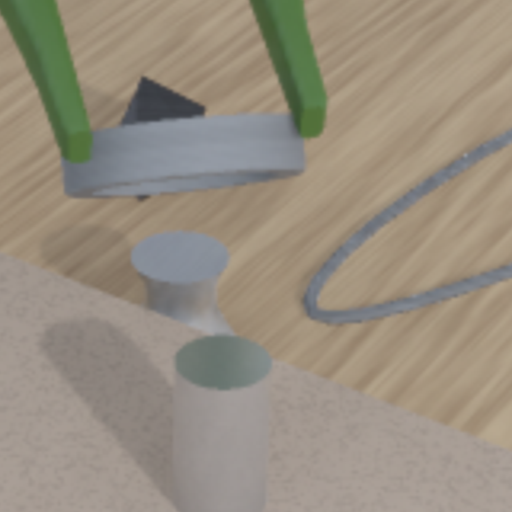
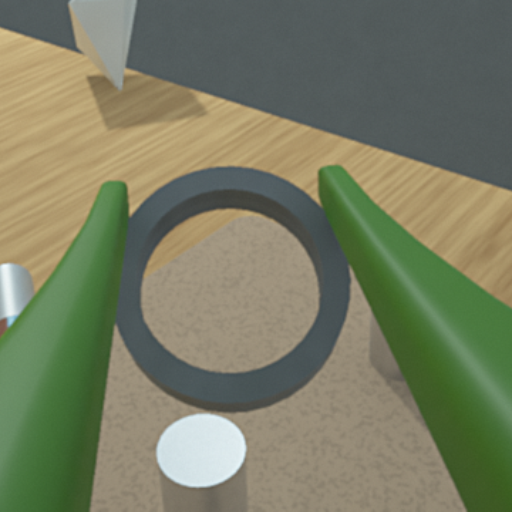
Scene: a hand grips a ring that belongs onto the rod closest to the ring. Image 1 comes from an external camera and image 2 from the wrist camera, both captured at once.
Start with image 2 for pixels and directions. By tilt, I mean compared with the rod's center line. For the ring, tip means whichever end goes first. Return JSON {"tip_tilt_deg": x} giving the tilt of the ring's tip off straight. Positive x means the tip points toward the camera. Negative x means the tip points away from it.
{"tip_tilt_deg": -34.4}
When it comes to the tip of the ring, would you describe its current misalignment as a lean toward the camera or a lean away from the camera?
Away
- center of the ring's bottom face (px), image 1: (184,184)
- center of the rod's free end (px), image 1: (222,361)
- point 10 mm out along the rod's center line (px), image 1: (224,302)
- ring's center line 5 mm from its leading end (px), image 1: (181,147)
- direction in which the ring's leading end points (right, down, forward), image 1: [0.09, 1.00, 0.01]
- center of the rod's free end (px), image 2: (201,448)
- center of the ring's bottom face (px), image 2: (229,292)
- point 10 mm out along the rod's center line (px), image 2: (197,400)
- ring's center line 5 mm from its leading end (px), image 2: (229,281)
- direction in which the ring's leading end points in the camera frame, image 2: [0.03, 0.52, 0.86]
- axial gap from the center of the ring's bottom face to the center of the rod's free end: 29.7 mm
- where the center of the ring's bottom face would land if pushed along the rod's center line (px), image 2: (238,444)
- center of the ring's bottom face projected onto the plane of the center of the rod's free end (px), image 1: (182,367)
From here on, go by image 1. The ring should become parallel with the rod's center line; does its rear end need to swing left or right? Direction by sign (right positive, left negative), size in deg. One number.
6.4
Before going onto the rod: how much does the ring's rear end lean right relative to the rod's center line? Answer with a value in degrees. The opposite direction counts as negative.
-6.4
